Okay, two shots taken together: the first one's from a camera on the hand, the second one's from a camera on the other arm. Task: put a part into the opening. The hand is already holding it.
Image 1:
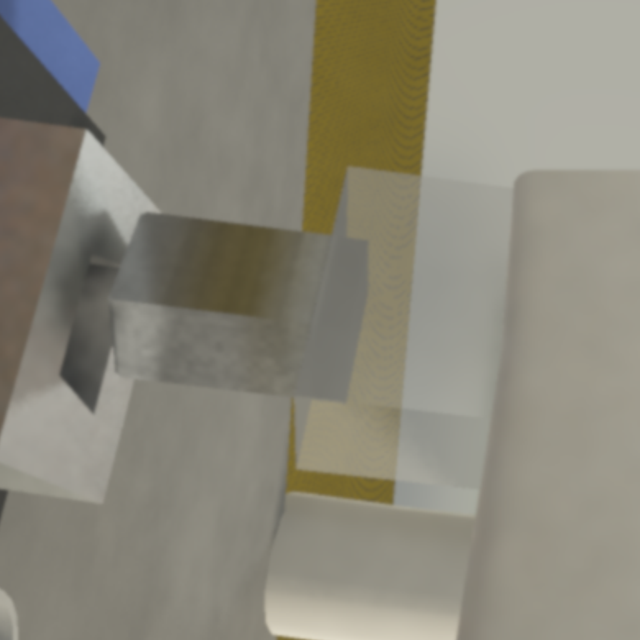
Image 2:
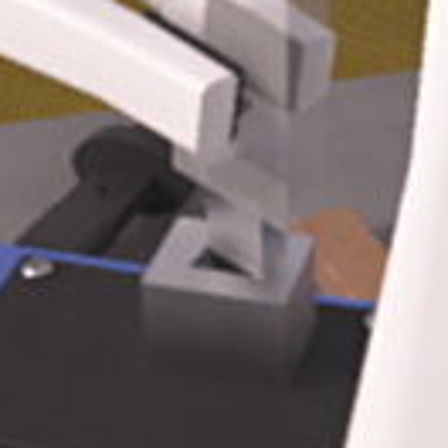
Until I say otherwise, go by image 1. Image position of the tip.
(129, 287)
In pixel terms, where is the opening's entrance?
(95, 327)
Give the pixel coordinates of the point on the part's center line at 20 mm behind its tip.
(366, 316)
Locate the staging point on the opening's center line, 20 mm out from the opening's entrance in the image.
(328, 360)
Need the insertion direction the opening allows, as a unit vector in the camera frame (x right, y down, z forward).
[-0.99, -0.14, 0.05]
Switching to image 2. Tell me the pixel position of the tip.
(250, 254)
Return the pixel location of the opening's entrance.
(230, 259)
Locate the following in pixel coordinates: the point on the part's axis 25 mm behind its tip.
(247, 148)
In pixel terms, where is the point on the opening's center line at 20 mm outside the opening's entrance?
(225, 167)
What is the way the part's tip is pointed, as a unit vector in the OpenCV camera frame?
[-0.12, 0.67, 0.73]
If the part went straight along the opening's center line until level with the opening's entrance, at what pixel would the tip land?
(250, 262)
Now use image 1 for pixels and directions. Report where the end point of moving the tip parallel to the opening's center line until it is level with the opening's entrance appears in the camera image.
(107, 283)
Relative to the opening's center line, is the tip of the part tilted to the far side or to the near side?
near side
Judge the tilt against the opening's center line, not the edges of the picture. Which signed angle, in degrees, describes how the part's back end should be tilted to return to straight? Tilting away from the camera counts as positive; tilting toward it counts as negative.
-8°
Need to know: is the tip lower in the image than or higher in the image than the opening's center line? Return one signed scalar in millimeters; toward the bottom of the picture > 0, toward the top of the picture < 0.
-3.8
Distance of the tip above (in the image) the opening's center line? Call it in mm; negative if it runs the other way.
3.8
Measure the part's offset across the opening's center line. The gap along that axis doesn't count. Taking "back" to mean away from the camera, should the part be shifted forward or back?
forward
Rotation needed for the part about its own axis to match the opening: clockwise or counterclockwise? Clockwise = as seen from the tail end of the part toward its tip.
counterclockwise
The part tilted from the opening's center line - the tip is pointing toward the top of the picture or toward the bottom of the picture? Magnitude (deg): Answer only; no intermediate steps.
1 degree down
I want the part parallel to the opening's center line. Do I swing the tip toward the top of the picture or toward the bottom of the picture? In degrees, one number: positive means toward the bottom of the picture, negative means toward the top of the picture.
-1
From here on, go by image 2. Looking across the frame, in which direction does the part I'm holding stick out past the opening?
To the right.
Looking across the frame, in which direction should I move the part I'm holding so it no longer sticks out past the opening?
To the left.
